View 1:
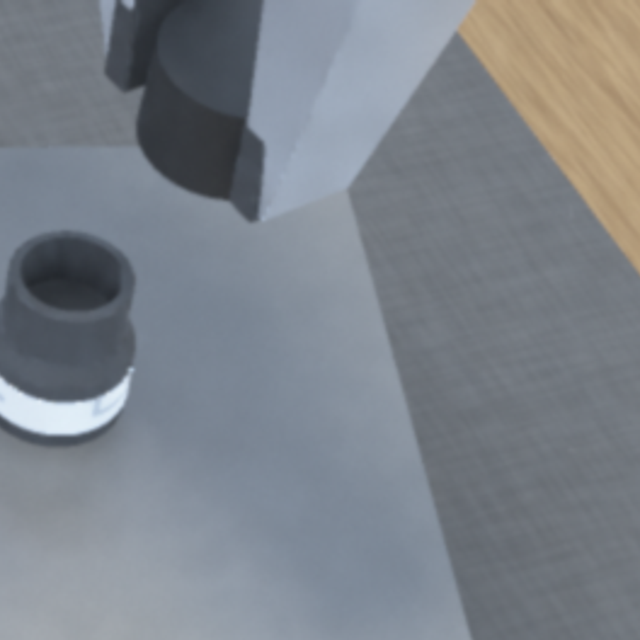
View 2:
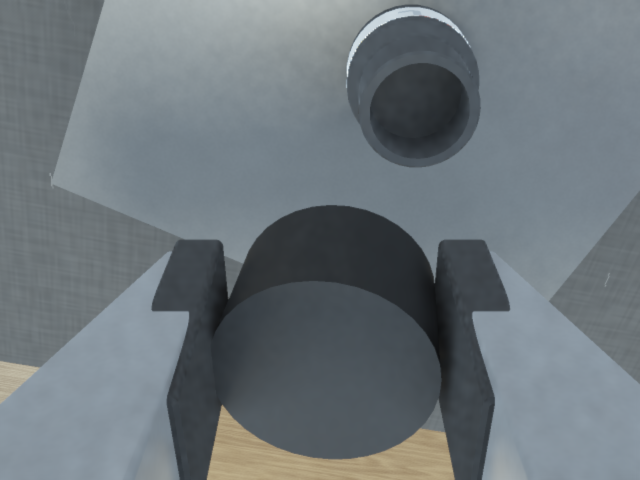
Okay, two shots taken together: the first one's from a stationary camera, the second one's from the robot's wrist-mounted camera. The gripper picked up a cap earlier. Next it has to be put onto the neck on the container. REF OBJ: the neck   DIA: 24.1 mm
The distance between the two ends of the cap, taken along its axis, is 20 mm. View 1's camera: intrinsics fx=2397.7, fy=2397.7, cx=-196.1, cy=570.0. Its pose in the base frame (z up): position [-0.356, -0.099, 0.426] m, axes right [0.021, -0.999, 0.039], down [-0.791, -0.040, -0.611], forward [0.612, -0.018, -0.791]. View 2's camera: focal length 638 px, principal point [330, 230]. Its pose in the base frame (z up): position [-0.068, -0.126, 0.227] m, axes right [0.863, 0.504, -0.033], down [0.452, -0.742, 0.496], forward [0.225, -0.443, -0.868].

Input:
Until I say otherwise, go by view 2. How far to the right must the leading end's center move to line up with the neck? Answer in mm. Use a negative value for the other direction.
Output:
16.9
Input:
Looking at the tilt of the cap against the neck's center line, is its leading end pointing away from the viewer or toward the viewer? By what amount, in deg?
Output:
away, 1°
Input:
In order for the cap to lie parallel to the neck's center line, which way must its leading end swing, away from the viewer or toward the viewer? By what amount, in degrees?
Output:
toward, 1°
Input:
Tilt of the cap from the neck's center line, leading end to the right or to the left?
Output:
right
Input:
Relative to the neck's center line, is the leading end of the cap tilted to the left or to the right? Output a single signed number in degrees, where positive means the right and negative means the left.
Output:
4
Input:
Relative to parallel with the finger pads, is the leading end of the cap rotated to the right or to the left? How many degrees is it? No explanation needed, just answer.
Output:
right, 6°
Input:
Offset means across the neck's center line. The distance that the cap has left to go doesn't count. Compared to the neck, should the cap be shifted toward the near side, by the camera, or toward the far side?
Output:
Toward the near side, 13.0 mm.
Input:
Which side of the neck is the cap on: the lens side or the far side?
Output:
the far side
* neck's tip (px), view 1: [72, 273]
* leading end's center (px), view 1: [220, 138]
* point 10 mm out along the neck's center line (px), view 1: [79, 235]
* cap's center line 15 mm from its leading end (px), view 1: [239, 75]
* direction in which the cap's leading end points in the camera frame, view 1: [-0.07, 0.56, 0.83]
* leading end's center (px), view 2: [337, 290]
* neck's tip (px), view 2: [419, 112]
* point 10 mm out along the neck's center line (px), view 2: [424, 130]
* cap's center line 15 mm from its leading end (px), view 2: [327, 353]
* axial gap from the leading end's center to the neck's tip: 40.2 mm
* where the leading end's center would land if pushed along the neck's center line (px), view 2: [341, 179]
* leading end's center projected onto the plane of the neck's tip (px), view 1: [183, 300]
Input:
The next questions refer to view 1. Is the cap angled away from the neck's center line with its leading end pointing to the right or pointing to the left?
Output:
left
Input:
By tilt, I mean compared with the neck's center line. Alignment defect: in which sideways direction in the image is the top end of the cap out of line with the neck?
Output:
Right
